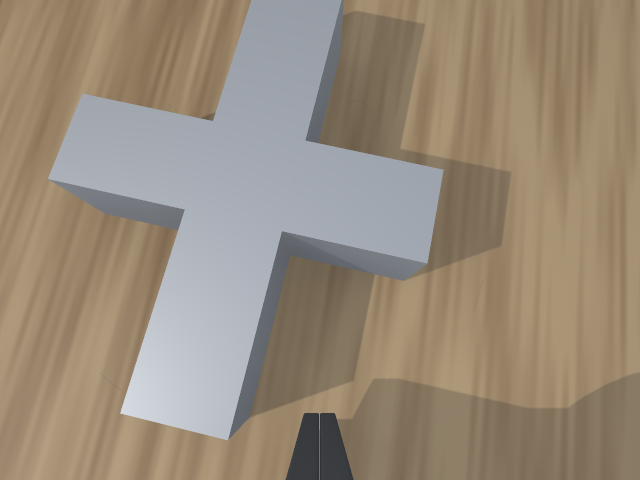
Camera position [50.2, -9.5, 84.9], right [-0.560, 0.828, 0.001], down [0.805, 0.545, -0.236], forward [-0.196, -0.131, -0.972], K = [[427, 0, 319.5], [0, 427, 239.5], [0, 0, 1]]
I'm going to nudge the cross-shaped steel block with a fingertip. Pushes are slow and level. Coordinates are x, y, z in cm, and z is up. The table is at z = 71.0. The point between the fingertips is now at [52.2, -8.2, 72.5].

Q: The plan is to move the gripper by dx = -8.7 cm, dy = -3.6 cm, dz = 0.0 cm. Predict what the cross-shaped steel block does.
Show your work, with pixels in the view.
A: The push goes from [319, 435] to [378, 124].
In the view, it goes mostly up.
The center of mass is at [254, 194].
The push's line passes right of the center of mass.
Pushing up, right of the center of mass, turns it counterclockwise.
Answer: It slides, and turns counterclockwise by about 40° (seen from above).

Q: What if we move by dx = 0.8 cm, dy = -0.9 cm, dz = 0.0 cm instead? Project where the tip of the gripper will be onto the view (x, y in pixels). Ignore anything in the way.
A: [274, 443]
